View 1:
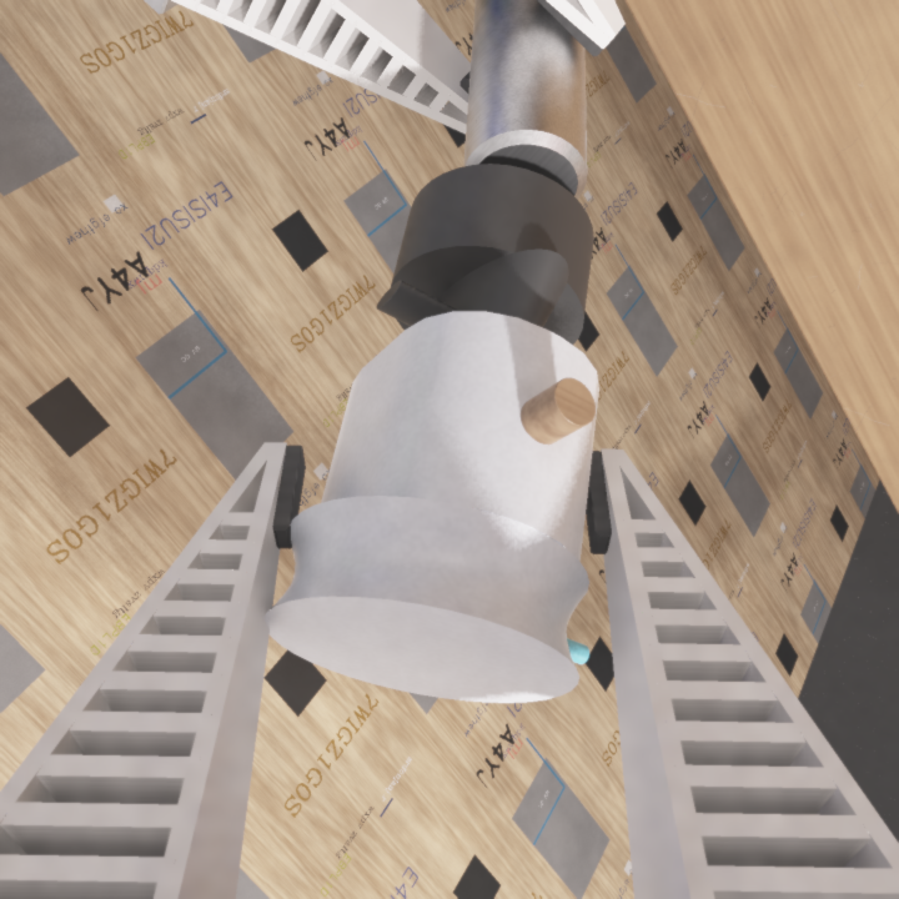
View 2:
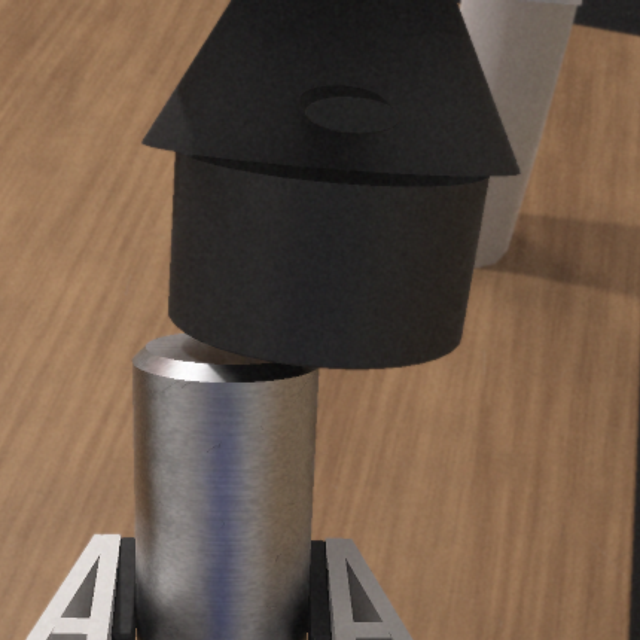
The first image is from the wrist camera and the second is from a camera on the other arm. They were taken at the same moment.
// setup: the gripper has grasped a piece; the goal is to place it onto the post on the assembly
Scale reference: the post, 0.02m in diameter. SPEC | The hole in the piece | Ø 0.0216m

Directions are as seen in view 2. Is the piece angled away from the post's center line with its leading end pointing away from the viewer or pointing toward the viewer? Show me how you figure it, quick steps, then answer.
If it were straight, the piece would be seen about 80° from end-on
It's seen about 74° from end-on
Its back end leans 80 - 74 = 6° toward the viewer, so its leading end points away from the viewer
Answer: away

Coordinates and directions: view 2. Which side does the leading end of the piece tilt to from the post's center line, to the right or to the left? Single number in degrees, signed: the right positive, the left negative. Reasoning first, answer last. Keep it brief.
Leading end at (314, 322)
30 mm back along its center line: (347, 12)
If it were straight, that would be at (327, 12)
The difference has a component of 17.9 px to the right
At about 10.46 px/mm, that's 17.9 / 10.46 = 1.7 mm
Its back end leans asin(1.7 / 30) = 3° that way, so its leading end points to the left
Answer: -3

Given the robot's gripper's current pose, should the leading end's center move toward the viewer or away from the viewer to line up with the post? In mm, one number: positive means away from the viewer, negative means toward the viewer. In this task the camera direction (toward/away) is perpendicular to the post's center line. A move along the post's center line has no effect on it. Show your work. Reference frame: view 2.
View 2: leading end at (314, 322), post at (226, 346)
View 1: leading end at (500, 233), post at (524, 185)
Let g be the gap along the axis, d the offset away from view 2's camera, and s the offset to the right in view 2
s ≈ 9.3 mm
In view 2 it looks 2.7 mm out along the axis: 0.98 g + 0.2 d - 0.01 s = 2.7
In view 1 it looks -3.8 mm across the axis (right is positive): 0.8 d - 0.6 s = -3.8
Solving: g = 2.4 mm, d = 2.2 mm
Answer: -2.2

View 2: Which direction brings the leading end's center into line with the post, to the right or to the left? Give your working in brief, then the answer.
Leading end at (314, 322), post at (226, 346)
Gap along the axis ≈ 2.4 mm
Pushed straight on, it lands at (313, 345)
Its miss has a component of 86.8 px to the right
Scale that way ≈ 9.34 px/mm
Offset = 86.8 / 9.34 = 9.3 mm
Answer: left
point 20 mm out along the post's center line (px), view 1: (522, 283)
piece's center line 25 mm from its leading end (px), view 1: (477, 354)
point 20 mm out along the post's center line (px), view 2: (229, 147)
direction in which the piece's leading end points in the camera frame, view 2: [-0.07, 0.89, 0.46]
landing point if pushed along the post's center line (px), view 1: (501, 222)

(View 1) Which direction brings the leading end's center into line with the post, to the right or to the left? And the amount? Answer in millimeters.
3.7 mm right
